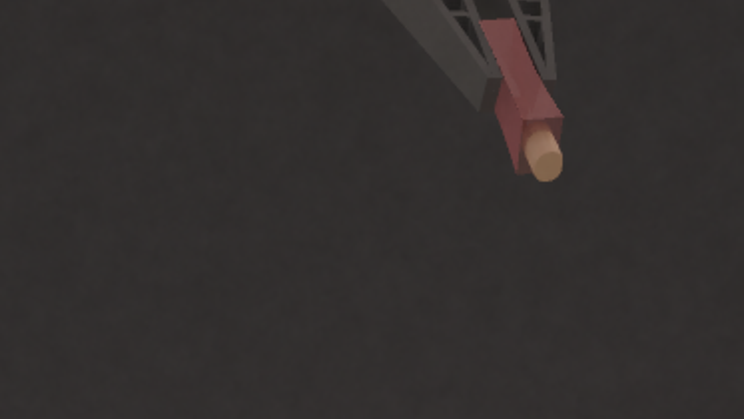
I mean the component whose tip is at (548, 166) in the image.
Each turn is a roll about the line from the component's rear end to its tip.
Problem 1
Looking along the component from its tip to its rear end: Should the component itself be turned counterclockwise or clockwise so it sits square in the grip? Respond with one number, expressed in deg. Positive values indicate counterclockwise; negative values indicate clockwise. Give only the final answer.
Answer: -8
